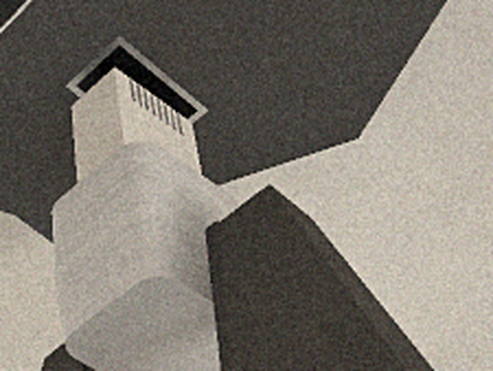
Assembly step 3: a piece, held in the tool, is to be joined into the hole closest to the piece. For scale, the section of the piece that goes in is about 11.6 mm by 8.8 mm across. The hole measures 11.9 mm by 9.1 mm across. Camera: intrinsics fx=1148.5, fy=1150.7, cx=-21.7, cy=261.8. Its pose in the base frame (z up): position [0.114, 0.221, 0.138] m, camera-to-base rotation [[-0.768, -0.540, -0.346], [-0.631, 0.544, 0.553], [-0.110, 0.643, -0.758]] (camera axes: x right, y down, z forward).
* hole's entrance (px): (137, 97)
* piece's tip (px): (131, 113)
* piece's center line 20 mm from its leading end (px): (149, 244)
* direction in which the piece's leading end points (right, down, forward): [0.01, -0.72, 0.70]
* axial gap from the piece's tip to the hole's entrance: 2.3 mm
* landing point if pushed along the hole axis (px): (132, 101)
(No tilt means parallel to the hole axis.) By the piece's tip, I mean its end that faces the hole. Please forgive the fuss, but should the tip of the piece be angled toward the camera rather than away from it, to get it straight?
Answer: No
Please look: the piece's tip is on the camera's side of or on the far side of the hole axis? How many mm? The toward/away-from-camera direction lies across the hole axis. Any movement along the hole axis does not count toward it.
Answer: 0.5 mm to the far side
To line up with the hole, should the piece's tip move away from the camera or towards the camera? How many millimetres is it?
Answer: 0.5 mm towards
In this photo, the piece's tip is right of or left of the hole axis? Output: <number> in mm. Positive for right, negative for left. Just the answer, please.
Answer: -0.5
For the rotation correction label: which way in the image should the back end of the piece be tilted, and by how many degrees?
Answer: Left, 5°
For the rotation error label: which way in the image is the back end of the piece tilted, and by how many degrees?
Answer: Right, 5°
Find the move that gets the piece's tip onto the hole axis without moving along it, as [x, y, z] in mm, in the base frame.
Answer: [0.0, -0.7, 0.0]
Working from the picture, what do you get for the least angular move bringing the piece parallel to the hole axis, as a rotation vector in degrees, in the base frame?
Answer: [0, 8, 0]
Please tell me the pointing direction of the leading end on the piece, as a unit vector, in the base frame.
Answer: [0.14, -0.01, -0.99]
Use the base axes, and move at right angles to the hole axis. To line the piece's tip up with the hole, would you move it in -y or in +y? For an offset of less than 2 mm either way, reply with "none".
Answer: none
